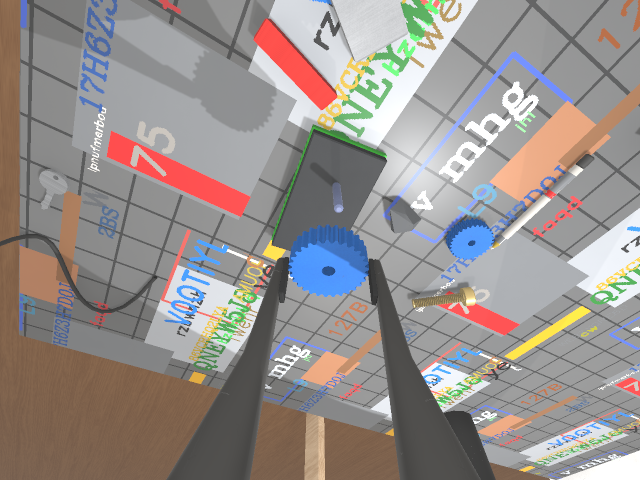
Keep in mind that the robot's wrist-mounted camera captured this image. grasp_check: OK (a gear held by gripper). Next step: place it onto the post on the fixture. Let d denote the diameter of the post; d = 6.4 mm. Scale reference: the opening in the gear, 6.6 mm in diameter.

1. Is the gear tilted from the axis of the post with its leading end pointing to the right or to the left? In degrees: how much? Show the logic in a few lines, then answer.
Leading end at (328, 254)
10 mm back along its center line: (328, 268)
If it were straight, that would be at (329, 267)
The difference has a component of 0.9 px to the left
At about 2.05 px/mm, that's 0.9 / 2.05 = 0.4 mm
Its back end leans asin(0.4 / 10) = 2° that way, so its leading end points to the right
Final answer: 2° right

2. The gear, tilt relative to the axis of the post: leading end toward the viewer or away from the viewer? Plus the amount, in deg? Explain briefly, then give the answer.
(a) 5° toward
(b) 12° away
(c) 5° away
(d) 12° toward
Leading end at (328, 254)
10 mm back along its center line: (328, 268)
If it were straight, that would be at (329, 267)
The difference has a component of 1.2 px away from the viewer
At about 1.56 px/mm, that's 1.2 / 1.56 = 0.8 mm
Its back end leans asin(0.8 / 10) = 5° that way, so its leading end points toward the viewer
Final answer: a

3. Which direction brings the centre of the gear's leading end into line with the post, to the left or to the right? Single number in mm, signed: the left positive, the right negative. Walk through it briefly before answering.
Leading end at (328, 254), post at (338, 209)
Gap along the axis ≈ 57.7 mm
Pushed straight on, it lands at (326, 201)
Its miss has a component of 11.7 px to the left
Scale that way ≈ 1.49 px/mm
Offset = 11.7 / 1.49 = 7.9 mm
Final answer: -7.9

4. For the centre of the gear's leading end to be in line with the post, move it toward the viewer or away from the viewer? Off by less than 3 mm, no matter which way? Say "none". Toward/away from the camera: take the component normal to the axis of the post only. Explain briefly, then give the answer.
Leading end at (328, 254), post at (338, 209)
Gap along the axis ≈ 57.7 mm
Pushed straight on, it lands at (326, 201)
Its miss has a component of 9.4 px toward the viewer
Scale that way ≈ 1.31 px/mm
Offset = 9.4 / 1.31 = 7.2 mm
Final answer: away

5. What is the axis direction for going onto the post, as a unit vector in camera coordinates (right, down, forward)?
[0.00, -0.58, 0.82]
